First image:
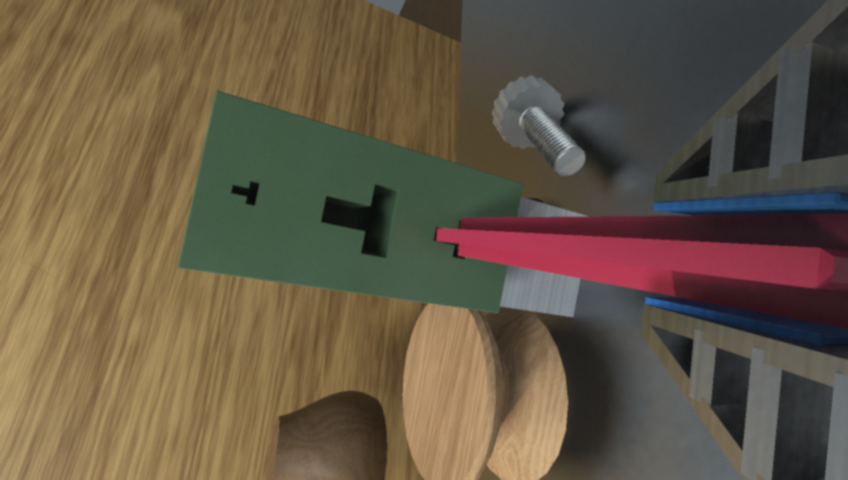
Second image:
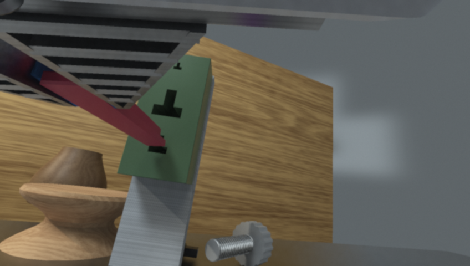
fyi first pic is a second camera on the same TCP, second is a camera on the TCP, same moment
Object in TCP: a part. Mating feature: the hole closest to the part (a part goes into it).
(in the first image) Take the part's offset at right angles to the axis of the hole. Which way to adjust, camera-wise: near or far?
Far.
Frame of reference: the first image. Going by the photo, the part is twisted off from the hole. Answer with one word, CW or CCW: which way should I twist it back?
CW
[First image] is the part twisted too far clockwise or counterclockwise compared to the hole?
counterclockwise
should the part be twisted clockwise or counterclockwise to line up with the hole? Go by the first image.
clockwise
